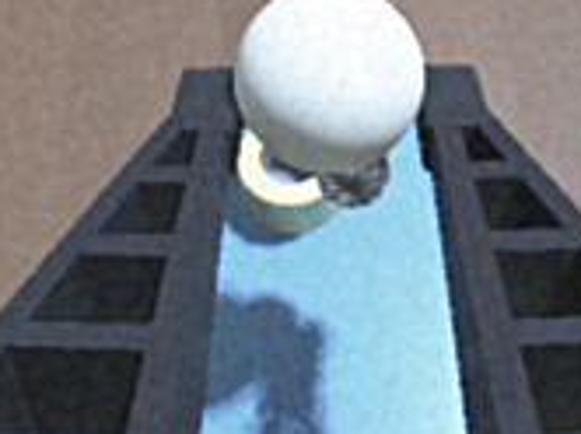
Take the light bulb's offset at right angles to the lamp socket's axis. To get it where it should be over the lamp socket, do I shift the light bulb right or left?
left
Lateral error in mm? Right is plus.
10.8 mm
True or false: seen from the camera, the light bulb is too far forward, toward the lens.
True
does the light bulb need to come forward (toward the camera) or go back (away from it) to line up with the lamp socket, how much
back, 20.0 mm
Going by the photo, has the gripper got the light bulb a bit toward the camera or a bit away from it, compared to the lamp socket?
A bit toward the camera, 20.0 mm.
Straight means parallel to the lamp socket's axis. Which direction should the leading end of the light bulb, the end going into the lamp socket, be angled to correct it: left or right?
left
